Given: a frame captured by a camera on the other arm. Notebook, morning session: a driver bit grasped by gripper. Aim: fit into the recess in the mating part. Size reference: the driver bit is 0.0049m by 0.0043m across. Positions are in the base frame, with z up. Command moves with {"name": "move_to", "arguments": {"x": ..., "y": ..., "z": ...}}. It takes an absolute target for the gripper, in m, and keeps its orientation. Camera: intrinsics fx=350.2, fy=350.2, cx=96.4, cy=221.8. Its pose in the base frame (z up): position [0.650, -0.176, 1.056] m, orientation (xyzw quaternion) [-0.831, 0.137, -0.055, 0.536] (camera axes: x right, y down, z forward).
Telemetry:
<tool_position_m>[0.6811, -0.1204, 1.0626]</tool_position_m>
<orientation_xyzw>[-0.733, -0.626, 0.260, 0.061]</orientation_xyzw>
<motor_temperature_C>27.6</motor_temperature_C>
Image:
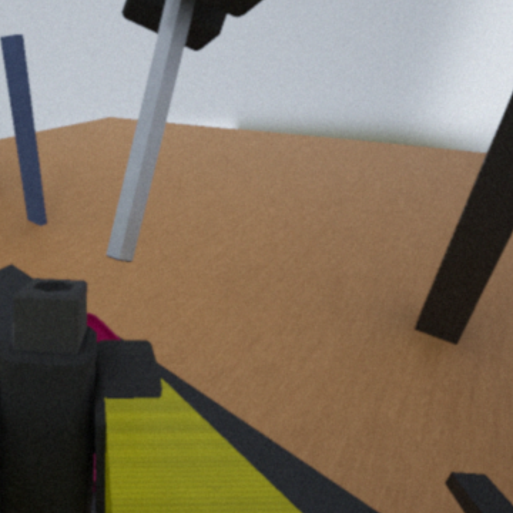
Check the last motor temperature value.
27.6 C
